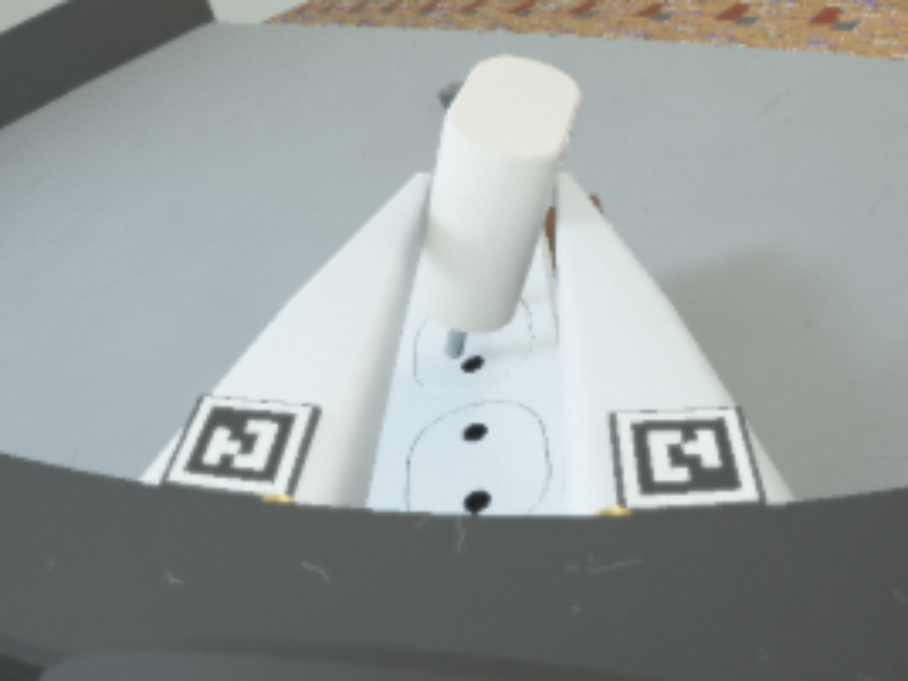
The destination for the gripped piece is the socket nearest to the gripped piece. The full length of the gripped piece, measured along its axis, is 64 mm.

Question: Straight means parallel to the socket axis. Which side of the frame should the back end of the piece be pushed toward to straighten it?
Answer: Left
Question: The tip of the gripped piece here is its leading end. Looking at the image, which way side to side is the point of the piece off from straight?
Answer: Left
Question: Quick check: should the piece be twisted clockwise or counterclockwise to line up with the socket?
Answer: counterclockwise
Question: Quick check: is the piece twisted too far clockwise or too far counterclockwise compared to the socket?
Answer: clockwise
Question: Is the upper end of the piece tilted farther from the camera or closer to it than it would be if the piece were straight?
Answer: closer
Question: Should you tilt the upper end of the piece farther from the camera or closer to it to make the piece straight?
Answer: farther
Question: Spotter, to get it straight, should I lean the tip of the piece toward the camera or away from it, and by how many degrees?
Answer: Toward the camera, 18°
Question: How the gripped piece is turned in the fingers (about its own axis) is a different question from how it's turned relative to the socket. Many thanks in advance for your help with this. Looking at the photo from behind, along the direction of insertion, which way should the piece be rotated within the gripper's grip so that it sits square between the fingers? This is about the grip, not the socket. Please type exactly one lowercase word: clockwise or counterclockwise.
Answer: counterclockwise
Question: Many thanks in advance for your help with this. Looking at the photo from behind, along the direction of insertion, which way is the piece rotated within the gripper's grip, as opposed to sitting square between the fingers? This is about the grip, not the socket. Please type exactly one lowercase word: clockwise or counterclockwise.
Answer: clockwise
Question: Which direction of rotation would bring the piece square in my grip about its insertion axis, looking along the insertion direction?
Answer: Counterclockwise
